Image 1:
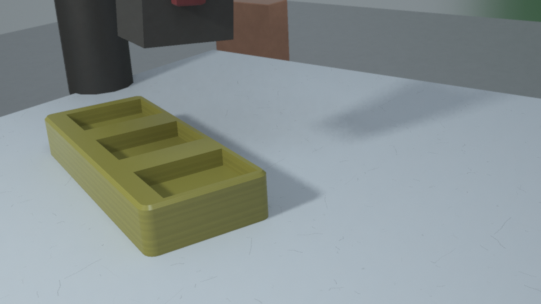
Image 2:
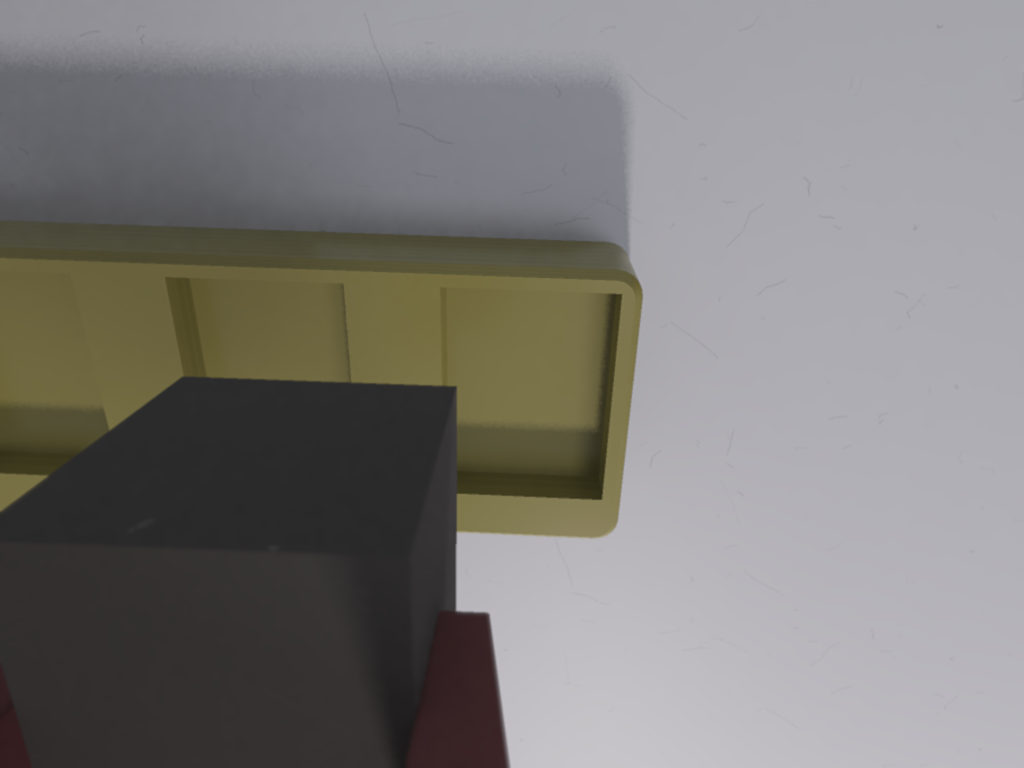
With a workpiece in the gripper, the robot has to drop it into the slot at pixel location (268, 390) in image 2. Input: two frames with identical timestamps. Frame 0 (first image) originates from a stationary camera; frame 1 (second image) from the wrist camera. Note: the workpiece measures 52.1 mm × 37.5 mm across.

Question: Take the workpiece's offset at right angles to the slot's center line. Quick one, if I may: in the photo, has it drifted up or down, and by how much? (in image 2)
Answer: Up, 8 mm
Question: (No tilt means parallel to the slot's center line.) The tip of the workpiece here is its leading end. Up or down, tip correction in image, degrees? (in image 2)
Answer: Up 4°
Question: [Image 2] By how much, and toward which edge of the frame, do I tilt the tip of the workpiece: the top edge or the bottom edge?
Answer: 4° toward the top edge
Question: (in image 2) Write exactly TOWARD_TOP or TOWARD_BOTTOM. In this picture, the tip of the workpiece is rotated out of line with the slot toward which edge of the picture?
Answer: TOWARD_BOTTOM
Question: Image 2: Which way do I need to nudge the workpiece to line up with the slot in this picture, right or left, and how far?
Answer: Left, 35 mm
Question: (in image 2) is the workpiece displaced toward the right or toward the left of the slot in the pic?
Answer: toward the right
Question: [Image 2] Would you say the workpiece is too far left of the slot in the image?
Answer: No
